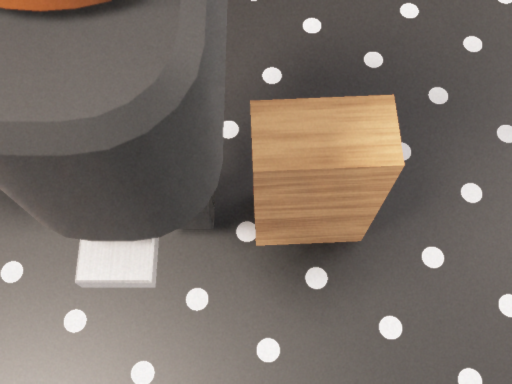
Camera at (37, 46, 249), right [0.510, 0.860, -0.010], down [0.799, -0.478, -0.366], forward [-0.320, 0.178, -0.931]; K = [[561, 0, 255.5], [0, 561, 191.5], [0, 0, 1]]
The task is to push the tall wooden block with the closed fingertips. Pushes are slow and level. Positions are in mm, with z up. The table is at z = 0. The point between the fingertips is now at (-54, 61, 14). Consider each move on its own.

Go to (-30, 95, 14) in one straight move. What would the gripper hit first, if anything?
The tall wooden block

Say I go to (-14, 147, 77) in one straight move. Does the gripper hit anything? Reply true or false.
true

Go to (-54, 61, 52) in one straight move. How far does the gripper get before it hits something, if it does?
All the way

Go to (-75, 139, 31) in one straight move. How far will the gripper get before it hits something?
About 21 mm
